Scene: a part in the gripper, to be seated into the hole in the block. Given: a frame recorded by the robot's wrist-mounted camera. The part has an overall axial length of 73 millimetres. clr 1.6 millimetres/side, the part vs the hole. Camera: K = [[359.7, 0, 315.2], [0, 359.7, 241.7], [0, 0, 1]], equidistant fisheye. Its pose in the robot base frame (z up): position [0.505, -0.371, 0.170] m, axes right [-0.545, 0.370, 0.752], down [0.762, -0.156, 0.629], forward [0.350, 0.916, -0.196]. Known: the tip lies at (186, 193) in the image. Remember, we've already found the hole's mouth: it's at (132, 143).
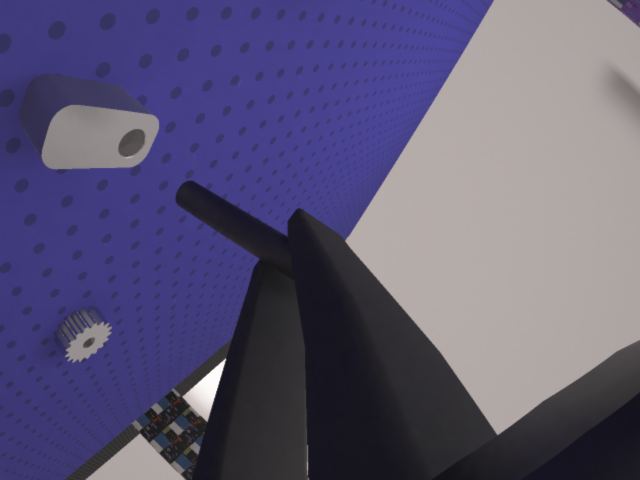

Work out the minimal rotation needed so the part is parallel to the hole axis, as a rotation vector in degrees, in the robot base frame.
[-4, 12, 0]
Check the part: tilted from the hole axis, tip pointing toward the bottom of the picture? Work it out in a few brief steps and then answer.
Tip at (186, 193)
50 mm back along its center line: (270, 246)
If it were straight, that would be at (264, 265)
The difference has a component of 18.2 px toward the top of the picture
At about 2.52 px/mm, that's 18.2 / 2.52 = 7.2 mm
Its tail end leans asin(7.2 / 50) = 8° that way, so its tip points toward the bottom of the picture
Answer: yes
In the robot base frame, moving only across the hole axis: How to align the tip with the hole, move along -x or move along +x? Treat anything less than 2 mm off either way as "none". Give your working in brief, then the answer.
Move toward the bottom of the picture ≈ 0.9 mm, along [0.87, -0.49, 0.00]
Move to the far side ≈ -2.8 mm, along [0.49, 0.87, 0.00]
x: 0.9 × 0.87 + -2.8 × 0.49 = -0.6 mm
Answer: none
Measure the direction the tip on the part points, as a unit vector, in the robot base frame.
[0.20, 0.07, -0.98]
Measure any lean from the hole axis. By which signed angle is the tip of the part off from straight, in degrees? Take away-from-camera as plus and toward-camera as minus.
+9°
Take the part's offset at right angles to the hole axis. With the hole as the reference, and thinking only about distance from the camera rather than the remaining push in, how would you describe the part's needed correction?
Closer to the camera
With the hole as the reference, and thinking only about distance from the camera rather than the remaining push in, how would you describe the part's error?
Further from the camera than the target
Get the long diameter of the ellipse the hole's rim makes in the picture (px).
32 px
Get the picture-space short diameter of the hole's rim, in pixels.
21 px
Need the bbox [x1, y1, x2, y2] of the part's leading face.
[175, 180, 197, 206]
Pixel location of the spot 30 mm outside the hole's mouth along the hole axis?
(164, 175)
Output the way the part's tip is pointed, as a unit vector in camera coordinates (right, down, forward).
[-0.82, -0.47, 0.32]
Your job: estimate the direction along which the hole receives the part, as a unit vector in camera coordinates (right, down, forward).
[-0.75, -0.63, 0.20]
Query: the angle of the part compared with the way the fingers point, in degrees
58°
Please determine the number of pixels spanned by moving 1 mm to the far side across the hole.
1.3
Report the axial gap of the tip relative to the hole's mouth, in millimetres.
44.0 mm
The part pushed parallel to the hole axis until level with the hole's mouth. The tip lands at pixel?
(136, 144)
